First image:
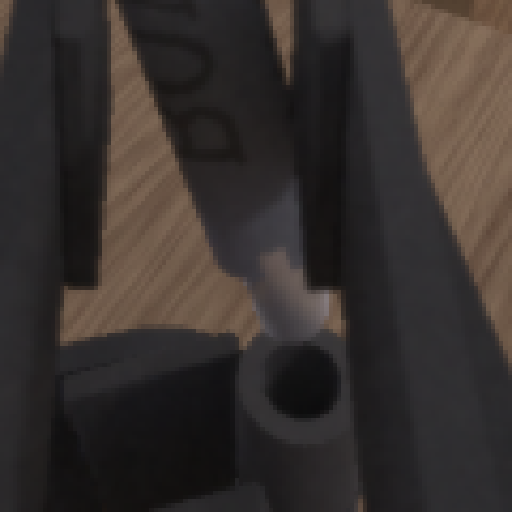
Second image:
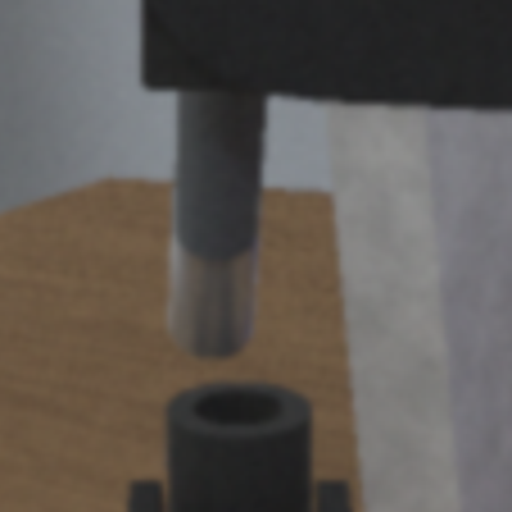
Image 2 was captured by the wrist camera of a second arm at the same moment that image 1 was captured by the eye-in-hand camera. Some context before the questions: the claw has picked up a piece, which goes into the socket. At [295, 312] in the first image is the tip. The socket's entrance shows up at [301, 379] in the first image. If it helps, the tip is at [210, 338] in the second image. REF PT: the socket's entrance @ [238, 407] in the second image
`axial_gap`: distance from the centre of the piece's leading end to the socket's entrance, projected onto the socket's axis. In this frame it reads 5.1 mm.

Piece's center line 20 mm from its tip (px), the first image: [240, 148]
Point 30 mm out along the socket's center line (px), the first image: [310, 93]
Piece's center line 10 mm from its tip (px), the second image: [217, 212]
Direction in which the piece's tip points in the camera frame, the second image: [-0.05, 0.93, 0.36]
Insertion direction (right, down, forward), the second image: [0.01, 0.99, 0.12]
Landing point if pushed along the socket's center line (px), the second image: [210, 408]
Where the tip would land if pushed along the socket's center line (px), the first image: [293, 356]

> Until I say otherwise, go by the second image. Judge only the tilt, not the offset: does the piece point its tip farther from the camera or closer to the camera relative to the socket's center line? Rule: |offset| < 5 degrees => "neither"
Farther

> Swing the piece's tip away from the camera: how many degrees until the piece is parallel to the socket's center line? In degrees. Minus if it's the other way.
-14.1

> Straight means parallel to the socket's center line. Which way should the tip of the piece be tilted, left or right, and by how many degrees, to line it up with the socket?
Right, 3.2 degrees

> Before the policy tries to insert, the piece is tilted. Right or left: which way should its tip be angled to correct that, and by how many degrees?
Right, 3.2 degrees
